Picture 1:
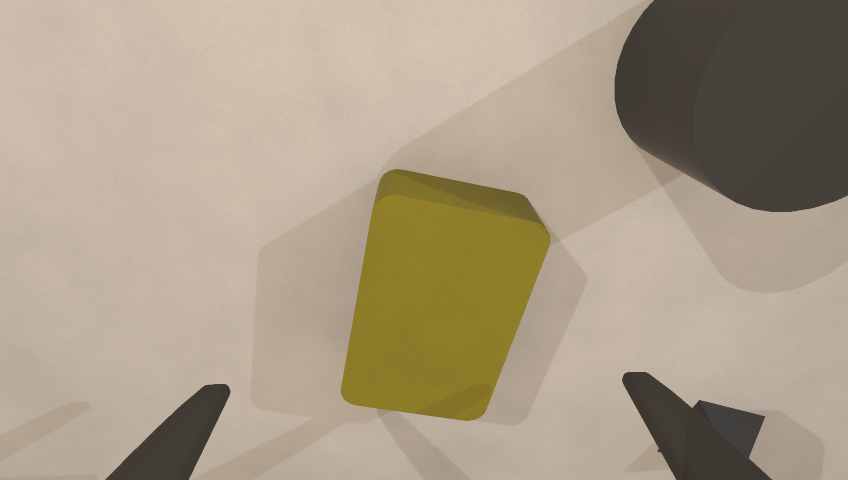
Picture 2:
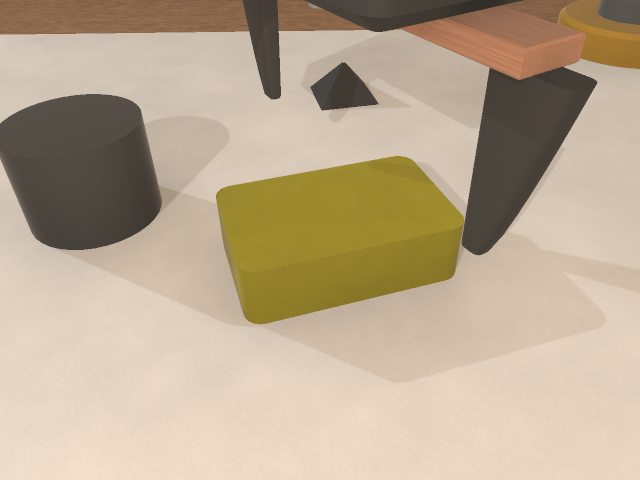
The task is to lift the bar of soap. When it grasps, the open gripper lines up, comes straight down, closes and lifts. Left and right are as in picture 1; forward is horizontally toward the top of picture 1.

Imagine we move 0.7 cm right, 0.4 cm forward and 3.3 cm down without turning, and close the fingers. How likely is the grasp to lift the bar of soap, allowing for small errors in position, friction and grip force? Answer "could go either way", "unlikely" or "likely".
likely

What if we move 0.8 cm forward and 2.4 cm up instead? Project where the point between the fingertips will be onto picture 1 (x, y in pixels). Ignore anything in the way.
[428, 441]

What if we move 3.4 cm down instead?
[424, 309]

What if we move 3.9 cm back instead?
[426, 476]
